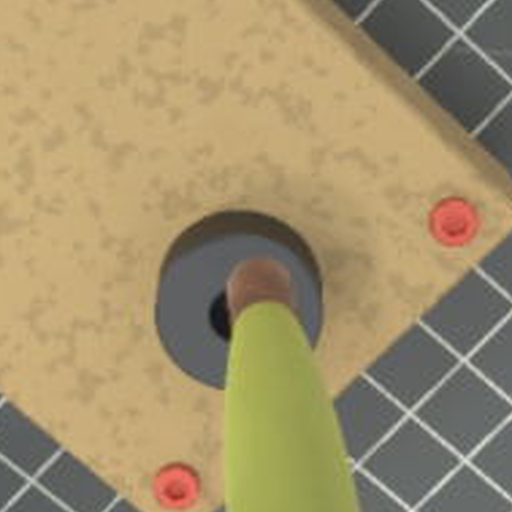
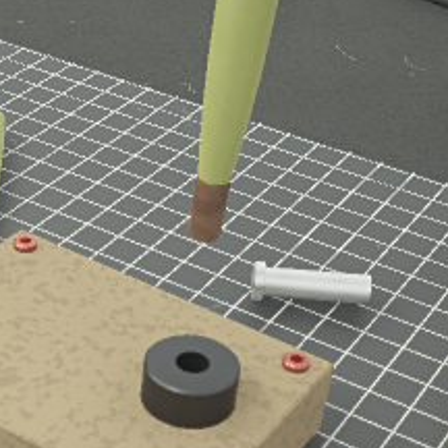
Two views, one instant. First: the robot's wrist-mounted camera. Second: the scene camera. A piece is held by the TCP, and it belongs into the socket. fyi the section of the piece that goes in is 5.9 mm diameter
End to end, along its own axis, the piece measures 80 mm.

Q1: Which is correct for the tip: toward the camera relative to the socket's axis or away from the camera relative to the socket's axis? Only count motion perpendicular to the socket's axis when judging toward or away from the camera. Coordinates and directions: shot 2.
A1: away

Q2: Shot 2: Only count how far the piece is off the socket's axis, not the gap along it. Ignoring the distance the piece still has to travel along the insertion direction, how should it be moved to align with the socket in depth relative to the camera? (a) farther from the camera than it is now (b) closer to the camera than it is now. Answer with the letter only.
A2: b

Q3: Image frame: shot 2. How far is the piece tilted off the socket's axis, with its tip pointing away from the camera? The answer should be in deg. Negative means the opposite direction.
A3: -1

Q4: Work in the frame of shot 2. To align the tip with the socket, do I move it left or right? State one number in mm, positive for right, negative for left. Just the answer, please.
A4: +1

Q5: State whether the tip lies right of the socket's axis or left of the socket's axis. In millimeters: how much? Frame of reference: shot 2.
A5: left, 1 mm

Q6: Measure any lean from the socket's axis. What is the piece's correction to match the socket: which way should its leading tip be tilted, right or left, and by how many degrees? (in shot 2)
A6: Right, 3 degrees

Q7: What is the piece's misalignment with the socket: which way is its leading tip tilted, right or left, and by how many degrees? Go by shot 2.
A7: Left, 3 degrees
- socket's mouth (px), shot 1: [239, 315]
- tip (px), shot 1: [260, 286]
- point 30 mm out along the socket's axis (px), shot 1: [234, 438]
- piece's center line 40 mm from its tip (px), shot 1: [287, 479]
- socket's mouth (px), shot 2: [192, 362]
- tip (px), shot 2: [203, 233]
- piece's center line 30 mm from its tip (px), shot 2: [233, 72]
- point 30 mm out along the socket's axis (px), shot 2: [211, 217]
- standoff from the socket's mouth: 20 mm
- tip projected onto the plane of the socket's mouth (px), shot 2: [192, 326]
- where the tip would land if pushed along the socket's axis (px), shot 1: [260, 217]

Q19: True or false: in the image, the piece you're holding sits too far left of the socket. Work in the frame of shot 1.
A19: False
